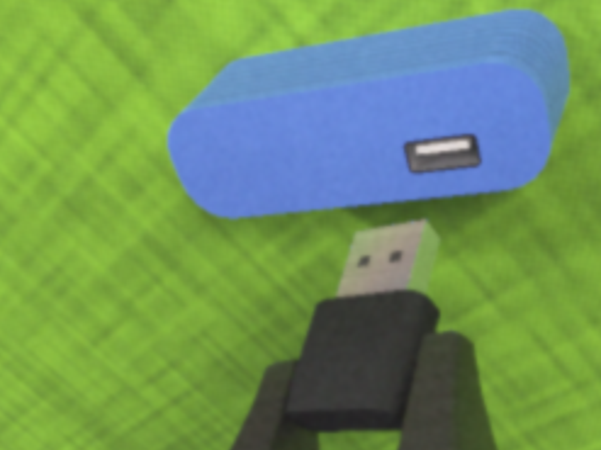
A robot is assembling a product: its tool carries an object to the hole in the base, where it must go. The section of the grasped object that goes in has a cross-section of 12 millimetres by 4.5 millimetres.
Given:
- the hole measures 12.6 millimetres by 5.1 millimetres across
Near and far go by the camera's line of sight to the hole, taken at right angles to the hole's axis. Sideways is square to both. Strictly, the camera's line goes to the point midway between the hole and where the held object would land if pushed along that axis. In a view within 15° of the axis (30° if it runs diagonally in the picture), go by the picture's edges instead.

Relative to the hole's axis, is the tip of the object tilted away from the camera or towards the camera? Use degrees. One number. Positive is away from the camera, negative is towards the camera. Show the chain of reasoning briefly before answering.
If it were straight, the object would be seen about 35° from end-on
It's seen about 56° from end-on
Its rear end leans 56 - 35 = 21° away from the camera, so its tip points towards the camera
Answer: -21

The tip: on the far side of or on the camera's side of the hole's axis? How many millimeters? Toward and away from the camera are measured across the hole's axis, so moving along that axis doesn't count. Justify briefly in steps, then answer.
Tip at (397,234), hole at (442,154)
Gap along the axis ≈ 40.7 mm
Pushed straight in, it lands at (461,108)
Its miss has a component of 49.1 px towards the camera
Scale that way ≈ 5.36 px/mm
Offset = 49.1 / 5.36 = 9.2 mm
Answer: camera's side, 9.2 mm

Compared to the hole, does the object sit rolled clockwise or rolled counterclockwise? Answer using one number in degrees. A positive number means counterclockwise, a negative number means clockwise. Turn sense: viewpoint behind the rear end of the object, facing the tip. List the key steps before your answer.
Across its tip, its midline runs from (363,240) to (434,228)
Matched to the hole, that would run from (359,235) to (437,233)
So it's rolled about 11° counterclockwise
Answer: 11
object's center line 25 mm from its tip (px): (353,390)
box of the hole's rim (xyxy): [405, 136, 478, 171]
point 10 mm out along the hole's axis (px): (428,181)
